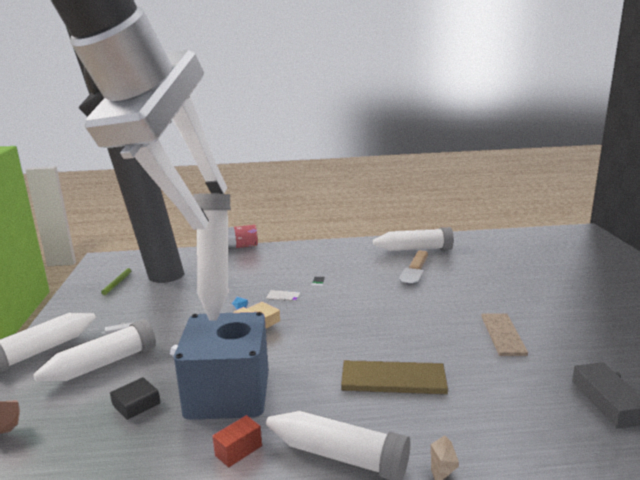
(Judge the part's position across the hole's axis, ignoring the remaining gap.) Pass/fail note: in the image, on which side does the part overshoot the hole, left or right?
Left

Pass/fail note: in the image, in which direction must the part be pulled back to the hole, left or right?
Right

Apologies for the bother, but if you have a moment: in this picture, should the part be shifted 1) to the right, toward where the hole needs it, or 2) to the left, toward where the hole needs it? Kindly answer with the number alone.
1

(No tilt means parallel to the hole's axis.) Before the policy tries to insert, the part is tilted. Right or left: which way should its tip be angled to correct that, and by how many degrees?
Right, 5.4 degrees

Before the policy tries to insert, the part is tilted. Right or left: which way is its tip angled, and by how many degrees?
Left, 5.4 degrees

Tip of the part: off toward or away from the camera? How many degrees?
Toward, 17.7°

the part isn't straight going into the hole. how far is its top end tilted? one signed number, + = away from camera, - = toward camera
+17.7°

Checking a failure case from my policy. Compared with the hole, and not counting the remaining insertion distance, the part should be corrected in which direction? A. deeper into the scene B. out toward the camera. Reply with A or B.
B

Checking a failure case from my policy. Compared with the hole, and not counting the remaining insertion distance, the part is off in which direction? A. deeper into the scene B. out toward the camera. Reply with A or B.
A
